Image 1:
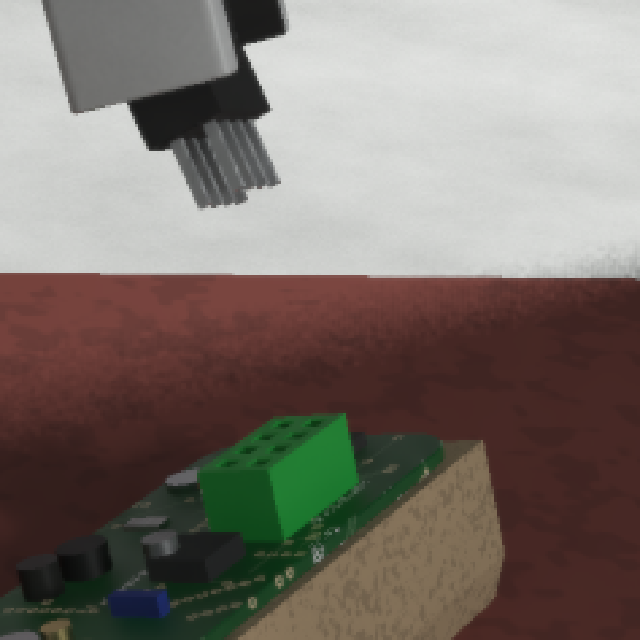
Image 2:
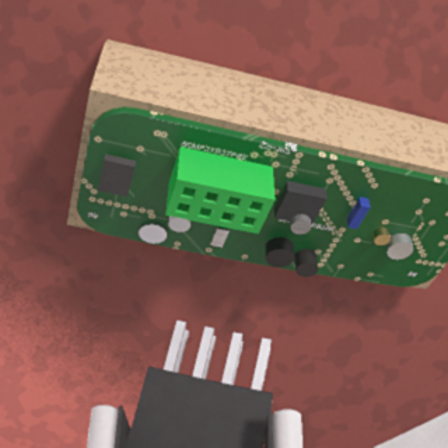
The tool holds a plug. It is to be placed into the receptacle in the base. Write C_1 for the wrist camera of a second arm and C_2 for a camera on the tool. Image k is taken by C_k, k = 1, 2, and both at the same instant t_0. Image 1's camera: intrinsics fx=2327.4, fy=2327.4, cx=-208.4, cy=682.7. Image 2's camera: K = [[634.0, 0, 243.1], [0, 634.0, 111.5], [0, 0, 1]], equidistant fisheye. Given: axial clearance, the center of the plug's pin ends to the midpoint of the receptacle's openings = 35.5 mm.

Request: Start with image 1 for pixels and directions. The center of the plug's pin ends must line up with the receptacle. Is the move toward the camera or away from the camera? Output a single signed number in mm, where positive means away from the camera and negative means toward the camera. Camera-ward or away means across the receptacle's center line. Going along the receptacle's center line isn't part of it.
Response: 2.4
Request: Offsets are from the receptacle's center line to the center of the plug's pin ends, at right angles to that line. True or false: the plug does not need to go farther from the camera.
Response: False
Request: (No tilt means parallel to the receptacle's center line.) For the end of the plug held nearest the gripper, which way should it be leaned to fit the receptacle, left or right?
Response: right
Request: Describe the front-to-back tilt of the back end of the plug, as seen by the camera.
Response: Leaning away from the camera
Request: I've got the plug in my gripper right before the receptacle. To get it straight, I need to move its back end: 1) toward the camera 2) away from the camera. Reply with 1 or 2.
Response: 1
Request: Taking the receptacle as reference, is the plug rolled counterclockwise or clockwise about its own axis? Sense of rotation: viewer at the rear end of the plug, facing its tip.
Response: counterclockwise
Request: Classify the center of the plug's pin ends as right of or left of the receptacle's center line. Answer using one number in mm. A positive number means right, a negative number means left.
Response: 3.0
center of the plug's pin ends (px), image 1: [240, 195]
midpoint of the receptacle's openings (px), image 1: [271, 442]
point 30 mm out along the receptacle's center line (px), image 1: [226, 237]
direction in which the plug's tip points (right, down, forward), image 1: [0.41, 0.91, 0.00]
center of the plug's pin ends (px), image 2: [224, 335]
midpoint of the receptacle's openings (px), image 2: [219, 207]
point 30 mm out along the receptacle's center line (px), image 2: [217, 321]
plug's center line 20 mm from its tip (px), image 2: [198, 442]
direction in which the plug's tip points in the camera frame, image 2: [0.21, -0.79, 0.58]
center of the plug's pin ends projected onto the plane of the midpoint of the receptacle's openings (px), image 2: [225, 196]
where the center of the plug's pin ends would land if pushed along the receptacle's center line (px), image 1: [293, 442]
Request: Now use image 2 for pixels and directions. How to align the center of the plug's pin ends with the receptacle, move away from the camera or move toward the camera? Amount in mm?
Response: away, 3.6 mm
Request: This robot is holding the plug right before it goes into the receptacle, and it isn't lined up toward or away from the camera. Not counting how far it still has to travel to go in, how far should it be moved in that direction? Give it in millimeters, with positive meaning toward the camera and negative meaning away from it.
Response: -3.6 mm
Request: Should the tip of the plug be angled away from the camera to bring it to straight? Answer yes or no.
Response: yes
